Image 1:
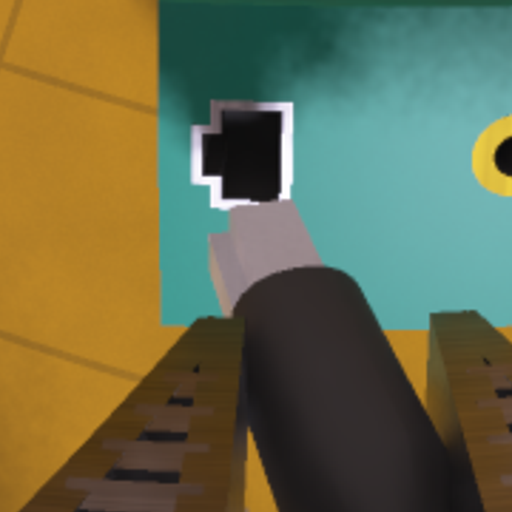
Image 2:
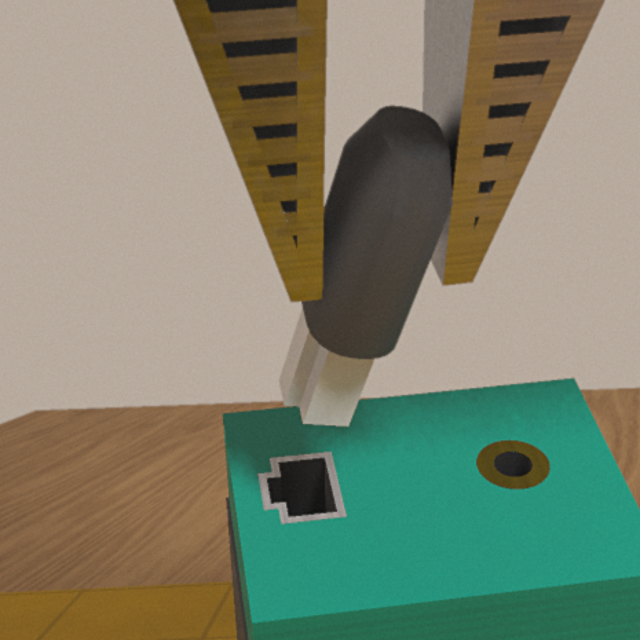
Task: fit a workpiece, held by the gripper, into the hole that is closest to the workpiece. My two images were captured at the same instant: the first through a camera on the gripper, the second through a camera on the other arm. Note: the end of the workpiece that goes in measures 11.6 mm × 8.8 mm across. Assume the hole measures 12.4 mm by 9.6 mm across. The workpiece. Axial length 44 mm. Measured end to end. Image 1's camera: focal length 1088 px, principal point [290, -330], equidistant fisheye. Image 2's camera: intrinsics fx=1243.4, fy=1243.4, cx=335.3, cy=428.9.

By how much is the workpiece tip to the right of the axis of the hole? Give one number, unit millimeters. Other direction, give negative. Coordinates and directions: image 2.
1.9
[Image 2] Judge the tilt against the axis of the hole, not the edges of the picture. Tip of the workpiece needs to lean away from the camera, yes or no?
No
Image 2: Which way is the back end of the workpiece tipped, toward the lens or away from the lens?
Toward the lens
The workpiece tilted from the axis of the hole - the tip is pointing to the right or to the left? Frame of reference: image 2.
left
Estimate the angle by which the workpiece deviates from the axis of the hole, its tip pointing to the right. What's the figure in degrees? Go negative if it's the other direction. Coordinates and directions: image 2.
-15
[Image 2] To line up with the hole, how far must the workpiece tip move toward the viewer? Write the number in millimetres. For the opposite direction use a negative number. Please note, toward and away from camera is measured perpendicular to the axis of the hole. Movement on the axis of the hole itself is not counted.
-1.6
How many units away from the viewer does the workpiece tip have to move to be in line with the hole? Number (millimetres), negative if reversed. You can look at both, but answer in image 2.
1.6
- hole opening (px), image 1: [250, 156]
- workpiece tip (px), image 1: [260, 245]
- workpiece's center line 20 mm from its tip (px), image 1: [309, 367]
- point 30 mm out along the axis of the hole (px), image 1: [239, 284]
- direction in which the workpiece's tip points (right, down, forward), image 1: [-0.24, -0.11, 0.96]
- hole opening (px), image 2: [307, 486]
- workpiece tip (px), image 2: [318, 396]
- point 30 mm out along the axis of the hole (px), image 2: [303, 325]
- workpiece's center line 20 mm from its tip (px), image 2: [357, 288]
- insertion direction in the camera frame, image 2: [0.00, 0.76, 0.65]
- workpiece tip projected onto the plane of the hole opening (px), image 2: [319, 493]
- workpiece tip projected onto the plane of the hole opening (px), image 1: [264, 170]
